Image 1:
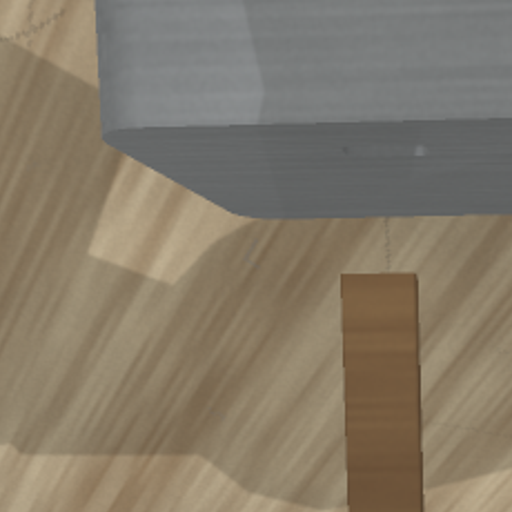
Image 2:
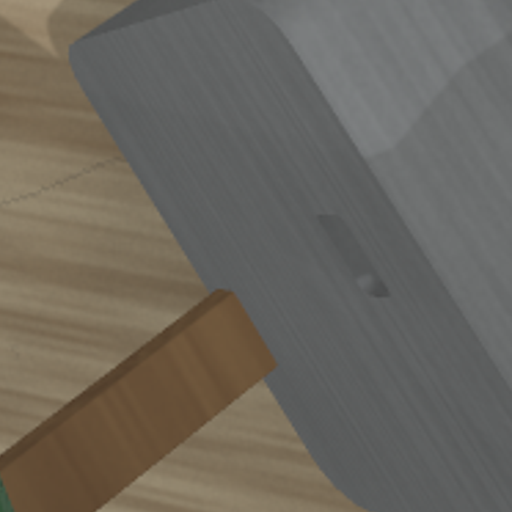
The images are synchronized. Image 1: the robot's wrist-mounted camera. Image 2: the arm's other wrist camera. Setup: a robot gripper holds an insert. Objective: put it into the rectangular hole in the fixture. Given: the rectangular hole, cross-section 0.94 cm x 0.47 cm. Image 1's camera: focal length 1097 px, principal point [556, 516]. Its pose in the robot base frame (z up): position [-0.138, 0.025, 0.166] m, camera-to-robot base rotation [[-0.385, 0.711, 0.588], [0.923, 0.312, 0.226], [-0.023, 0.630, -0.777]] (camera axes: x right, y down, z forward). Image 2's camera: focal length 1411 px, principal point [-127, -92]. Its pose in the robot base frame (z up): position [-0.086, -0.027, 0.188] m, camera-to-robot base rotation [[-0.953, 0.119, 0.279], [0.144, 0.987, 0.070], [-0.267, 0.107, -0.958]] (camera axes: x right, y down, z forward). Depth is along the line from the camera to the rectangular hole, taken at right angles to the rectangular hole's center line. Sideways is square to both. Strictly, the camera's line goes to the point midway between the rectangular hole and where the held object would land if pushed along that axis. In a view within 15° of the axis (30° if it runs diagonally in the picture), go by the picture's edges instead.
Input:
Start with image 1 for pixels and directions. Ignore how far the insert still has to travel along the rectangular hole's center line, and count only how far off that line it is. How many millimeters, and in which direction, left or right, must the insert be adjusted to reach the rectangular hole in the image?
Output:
1.1 mm, right
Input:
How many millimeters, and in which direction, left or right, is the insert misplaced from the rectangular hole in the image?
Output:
1.1 mm, left
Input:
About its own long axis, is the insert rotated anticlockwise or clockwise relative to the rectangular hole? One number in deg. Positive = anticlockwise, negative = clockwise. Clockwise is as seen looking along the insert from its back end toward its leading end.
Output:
-3.1
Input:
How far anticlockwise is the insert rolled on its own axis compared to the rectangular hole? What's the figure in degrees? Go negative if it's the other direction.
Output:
-3.1
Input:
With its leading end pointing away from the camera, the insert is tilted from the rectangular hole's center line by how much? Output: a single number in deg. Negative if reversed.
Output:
0.0
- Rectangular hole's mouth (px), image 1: [386, 151]
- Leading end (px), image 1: [379, 275]
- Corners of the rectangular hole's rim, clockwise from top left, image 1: [338, 147], [425, 144], [431, 155], [348, 157]
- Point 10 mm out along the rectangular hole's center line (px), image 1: [388, 243]
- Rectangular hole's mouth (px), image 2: [353, 255]
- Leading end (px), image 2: [247, 327]
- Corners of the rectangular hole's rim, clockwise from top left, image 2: [314, 213], [340, 214], [393, 298], [365, 295]
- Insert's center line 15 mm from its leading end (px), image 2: [125, 422]
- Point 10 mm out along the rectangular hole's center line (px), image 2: [278, 314]
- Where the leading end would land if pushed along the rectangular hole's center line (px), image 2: [350, 246]
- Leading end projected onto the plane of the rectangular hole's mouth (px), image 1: [375, 150]
